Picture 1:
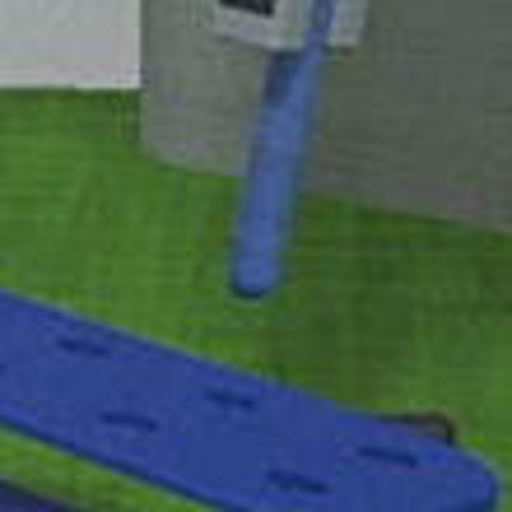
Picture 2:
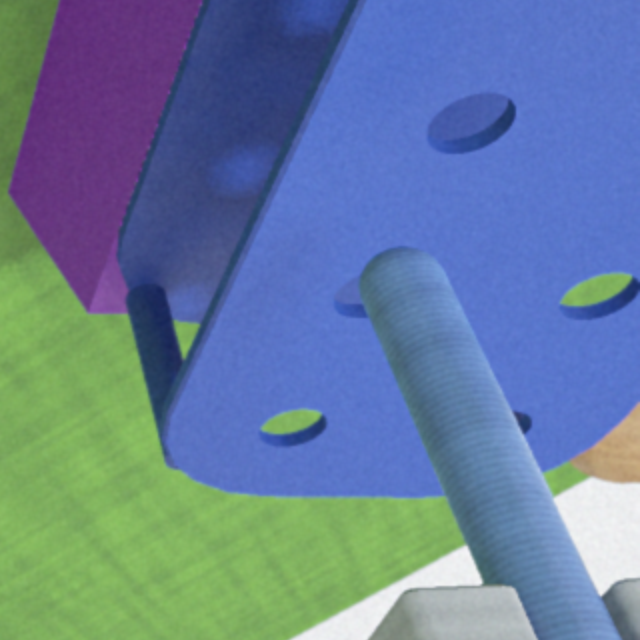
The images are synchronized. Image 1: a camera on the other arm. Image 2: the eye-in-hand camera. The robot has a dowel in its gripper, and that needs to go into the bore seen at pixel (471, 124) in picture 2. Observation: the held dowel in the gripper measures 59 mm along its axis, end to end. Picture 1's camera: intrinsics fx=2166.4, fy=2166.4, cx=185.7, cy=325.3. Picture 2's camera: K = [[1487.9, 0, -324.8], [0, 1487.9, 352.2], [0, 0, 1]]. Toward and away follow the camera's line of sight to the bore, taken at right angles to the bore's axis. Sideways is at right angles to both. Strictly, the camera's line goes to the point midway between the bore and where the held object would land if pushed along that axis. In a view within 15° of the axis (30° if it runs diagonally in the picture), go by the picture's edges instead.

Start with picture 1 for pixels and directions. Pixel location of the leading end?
[248, 299]
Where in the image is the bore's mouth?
[230, 399]
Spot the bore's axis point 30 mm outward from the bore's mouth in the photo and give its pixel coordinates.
[279, 164]
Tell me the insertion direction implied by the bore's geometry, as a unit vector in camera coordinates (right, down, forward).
[-0.20, 0.96, 0.21]
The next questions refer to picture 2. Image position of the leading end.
[388, 257]
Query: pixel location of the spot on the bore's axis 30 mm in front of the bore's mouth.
[606, 403]
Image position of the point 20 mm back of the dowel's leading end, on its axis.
[477, 452]
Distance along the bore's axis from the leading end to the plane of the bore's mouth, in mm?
11.0 mm
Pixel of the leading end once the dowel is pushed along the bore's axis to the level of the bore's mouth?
[352, 165]
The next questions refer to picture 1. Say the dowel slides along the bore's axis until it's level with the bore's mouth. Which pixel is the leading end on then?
[230, 381]
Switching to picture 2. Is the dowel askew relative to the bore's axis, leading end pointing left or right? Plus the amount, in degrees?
2 deg left
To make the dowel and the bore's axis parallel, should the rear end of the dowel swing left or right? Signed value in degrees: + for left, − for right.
2
